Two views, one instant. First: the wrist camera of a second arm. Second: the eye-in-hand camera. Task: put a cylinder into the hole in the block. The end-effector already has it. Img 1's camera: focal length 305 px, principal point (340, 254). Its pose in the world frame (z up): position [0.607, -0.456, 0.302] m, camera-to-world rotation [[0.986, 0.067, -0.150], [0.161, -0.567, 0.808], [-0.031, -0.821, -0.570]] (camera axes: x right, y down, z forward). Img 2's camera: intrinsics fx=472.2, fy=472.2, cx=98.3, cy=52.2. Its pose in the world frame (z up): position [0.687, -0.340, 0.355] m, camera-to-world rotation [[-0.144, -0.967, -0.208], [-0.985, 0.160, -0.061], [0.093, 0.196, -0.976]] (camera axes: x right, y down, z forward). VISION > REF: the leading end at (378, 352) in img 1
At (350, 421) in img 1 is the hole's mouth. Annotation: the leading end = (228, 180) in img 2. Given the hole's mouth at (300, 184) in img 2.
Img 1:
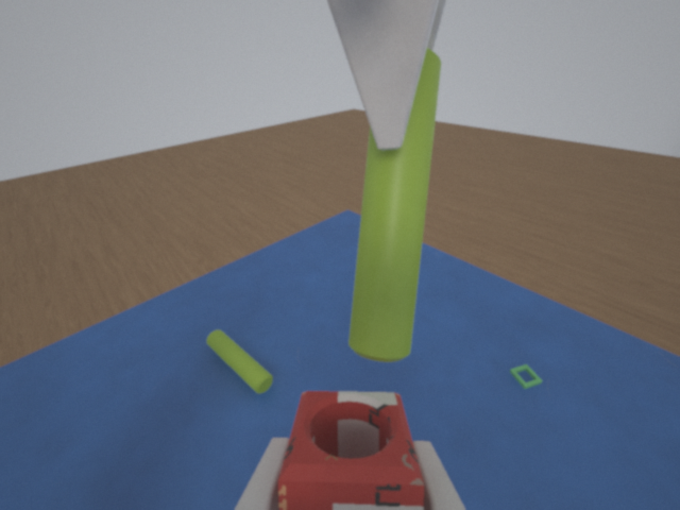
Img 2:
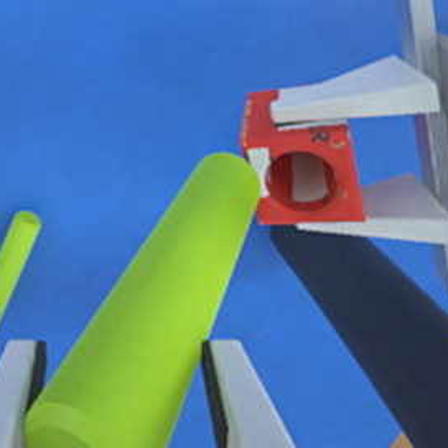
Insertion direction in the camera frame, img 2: [0.35, -0.29, 0.89]
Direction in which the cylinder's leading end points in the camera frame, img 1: [-0.10, 0.99, 0.04]
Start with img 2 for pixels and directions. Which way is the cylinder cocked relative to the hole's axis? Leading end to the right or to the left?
Right
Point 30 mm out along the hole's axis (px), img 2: (304, 241)
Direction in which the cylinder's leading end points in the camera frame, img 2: [0.47, -0.22, 0.86]
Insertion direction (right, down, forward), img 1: [0.00, 0.99, 0.14]
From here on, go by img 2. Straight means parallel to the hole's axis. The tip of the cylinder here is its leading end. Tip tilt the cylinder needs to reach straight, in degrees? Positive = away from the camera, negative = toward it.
-4°
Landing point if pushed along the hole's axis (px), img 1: (378, 381)
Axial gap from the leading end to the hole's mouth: 11.2 mm
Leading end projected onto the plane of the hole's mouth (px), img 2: (231, 163)
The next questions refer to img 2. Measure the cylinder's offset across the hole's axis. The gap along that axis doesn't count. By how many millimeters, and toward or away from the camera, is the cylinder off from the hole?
4.4 mm toward the camera.
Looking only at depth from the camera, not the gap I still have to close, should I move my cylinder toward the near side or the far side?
Toward the far side.
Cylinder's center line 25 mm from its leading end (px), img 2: (208, 218)
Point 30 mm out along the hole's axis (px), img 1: (350, 322)
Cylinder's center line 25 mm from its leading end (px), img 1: (385, 282)
